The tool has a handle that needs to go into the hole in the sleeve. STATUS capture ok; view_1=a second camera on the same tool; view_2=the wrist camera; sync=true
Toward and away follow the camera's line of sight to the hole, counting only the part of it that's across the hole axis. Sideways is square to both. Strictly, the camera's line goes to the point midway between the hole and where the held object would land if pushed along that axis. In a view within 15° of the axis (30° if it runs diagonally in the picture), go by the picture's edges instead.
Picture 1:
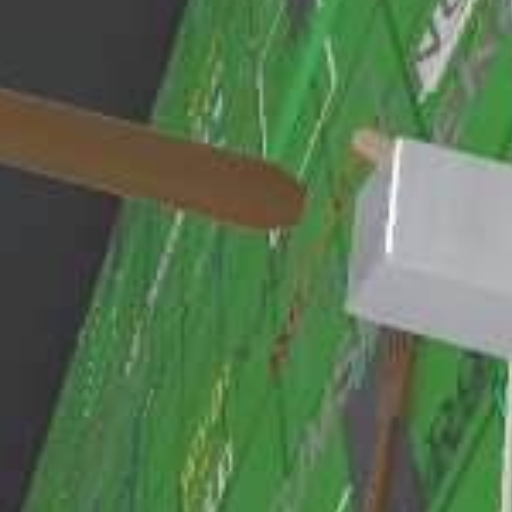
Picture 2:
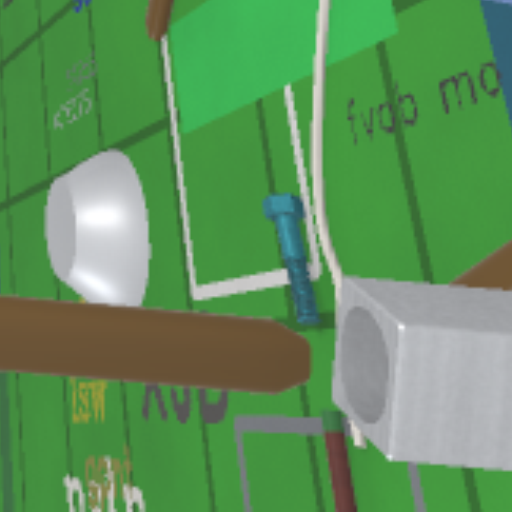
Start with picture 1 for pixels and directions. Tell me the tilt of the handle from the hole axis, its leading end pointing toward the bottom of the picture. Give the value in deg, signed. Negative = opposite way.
0.0

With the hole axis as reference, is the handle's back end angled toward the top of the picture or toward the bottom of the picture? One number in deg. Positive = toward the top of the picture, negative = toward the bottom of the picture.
0.0

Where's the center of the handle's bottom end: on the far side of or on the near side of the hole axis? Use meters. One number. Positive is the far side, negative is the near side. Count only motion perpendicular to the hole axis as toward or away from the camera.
0.000
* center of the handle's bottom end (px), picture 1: [300, 205]
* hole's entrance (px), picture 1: [370, 224]
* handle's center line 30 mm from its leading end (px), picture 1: [30, 132]
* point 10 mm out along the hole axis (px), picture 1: [275, 199]
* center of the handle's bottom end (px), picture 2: [304, 359]
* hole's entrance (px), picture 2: [363, 364]
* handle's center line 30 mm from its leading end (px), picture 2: [60, 337]
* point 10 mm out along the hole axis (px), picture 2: [282, 357]
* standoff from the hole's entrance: 0.007 m
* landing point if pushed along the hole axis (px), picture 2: [363, 364]
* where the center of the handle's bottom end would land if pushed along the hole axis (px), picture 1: [370, 224]
